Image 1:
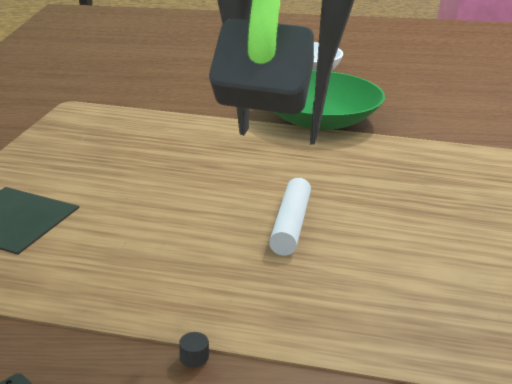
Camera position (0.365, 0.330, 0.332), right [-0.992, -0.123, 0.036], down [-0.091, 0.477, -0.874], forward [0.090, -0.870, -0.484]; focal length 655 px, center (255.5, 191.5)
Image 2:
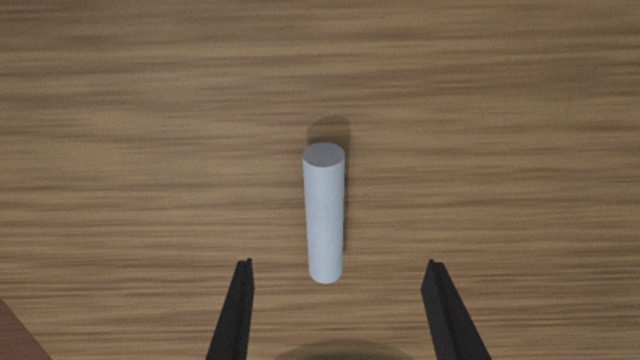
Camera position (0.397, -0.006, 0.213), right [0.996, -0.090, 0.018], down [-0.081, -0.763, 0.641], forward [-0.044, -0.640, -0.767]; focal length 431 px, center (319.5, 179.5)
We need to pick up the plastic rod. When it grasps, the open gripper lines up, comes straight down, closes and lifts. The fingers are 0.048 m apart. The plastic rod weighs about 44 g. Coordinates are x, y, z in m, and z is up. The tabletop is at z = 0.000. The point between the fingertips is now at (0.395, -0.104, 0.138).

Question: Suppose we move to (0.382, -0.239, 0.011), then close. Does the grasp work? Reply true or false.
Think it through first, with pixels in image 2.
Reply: Open fingertips: (289, 249) and (356, 250)
Their height above the table: 0.011 m
Way in: clear.
The fingers overlap it by 0.013 m from their tips.
Width at the pads: 0.024 m
Once gripped, the pads press on it head-on.
Weight: about 44 g
Center of mass: (324, 218), 0.032 m horizontally from the middle of where it's gripped
The pads can hold that.
Answer: true
